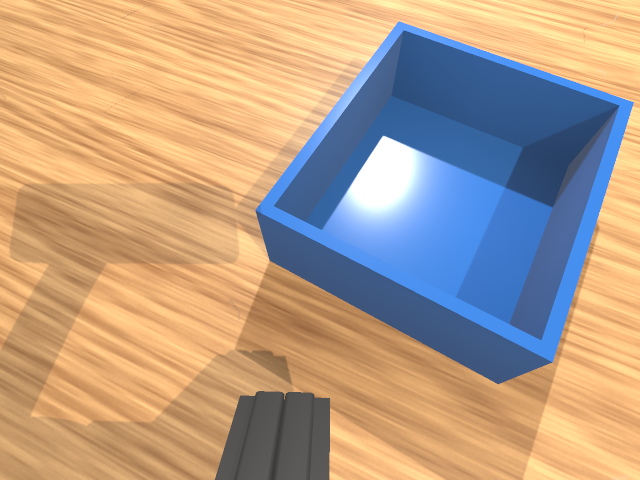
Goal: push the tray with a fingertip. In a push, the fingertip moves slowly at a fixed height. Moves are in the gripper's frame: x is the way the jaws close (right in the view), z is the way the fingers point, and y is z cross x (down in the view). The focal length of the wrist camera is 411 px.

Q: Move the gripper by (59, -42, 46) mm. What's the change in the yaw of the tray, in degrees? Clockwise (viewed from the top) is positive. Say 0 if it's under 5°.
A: -23

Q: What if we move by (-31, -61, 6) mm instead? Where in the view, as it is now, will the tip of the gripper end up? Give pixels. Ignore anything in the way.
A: (143, 175)

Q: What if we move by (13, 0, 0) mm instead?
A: (334, 421)
